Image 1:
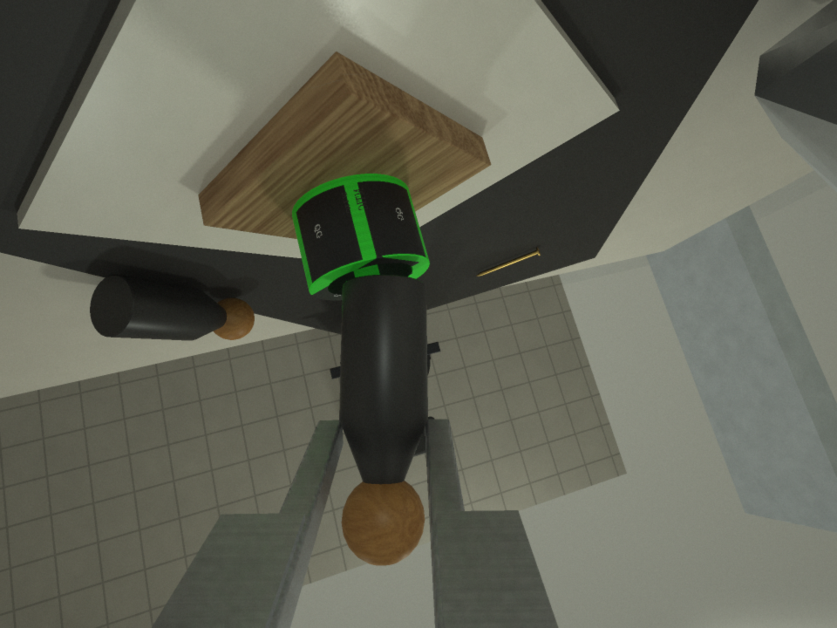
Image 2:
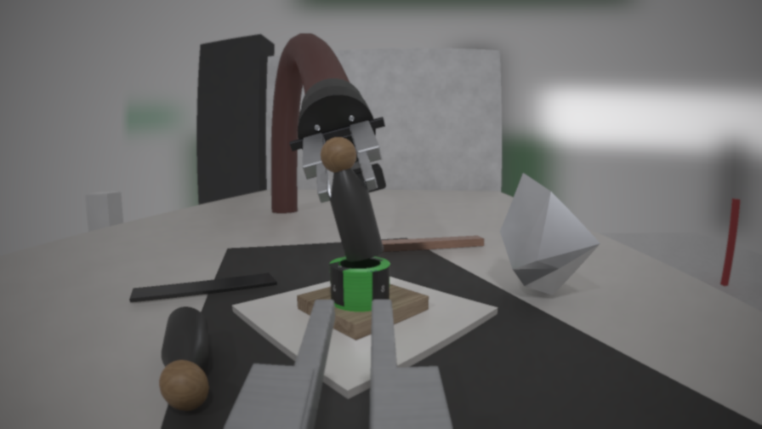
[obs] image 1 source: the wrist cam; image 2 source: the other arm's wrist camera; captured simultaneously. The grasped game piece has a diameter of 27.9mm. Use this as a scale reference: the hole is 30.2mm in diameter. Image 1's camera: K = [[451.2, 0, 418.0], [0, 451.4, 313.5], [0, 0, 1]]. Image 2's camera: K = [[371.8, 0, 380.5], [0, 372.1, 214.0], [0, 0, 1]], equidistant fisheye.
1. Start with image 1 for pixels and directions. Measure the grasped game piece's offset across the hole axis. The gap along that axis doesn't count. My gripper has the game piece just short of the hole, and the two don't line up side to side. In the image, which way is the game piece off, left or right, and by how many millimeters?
Right, 4.0 mm
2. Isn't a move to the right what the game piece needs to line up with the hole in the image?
No
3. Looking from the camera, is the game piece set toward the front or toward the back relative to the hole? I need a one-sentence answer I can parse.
It is set toward the front.
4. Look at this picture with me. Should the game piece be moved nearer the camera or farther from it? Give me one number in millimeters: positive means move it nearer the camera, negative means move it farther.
-5.0 mm
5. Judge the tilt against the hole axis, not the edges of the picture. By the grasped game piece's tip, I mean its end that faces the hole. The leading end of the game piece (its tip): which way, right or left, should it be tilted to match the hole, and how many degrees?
Left, 14°
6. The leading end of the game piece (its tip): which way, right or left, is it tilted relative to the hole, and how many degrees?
Right, 14°
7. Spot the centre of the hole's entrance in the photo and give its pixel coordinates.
[370, 280]
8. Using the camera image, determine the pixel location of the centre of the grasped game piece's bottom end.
[384, 286]
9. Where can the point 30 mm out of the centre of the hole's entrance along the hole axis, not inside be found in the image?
[392, 363]
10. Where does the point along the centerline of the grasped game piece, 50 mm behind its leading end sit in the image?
[383, 440]
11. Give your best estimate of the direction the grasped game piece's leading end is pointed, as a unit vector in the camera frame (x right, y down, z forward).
[-0.01, -0.98, 0.20]
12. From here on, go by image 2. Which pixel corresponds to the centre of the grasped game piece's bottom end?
[365, 254]
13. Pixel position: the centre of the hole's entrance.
[359, 263]
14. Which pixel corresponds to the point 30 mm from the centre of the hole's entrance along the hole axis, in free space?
[359, 220]
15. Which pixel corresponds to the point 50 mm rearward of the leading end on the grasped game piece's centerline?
[346, 186]
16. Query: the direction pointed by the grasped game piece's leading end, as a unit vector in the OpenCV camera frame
[0.25, 0.96, 0.15]
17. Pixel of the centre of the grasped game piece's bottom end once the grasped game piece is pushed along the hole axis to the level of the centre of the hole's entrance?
[365, 261]
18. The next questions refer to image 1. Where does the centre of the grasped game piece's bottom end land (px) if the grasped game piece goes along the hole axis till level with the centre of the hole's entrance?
[381, 273]
